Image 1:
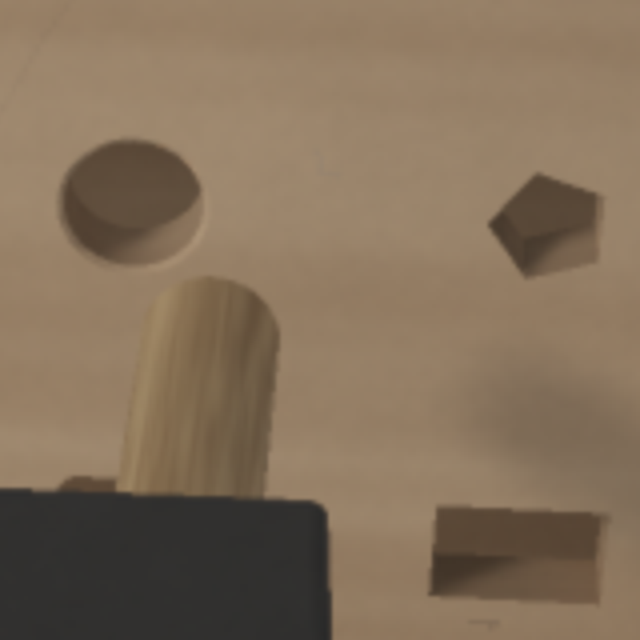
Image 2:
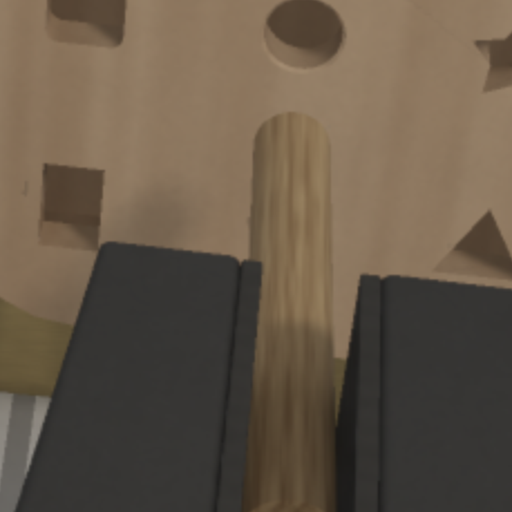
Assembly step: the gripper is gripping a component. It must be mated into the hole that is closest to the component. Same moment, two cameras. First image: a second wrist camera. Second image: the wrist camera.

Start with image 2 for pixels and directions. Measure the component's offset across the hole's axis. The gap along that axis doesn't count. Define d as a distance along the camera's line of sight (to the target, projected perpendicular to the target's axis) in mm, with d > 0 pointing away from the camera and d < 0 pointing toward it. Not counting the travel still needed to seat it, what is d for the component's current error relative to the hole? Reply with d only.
3.9
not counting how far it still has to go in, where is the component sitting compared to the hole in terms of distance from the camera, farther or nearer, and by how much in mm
farther, 3.9 mm
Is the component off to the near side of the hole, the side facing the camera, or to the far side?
far
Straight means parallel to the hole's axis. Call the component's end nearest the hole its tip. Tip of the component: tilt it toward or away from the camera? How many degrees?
Toward, 2°
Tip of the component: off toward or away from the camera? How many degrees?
Away, 2°
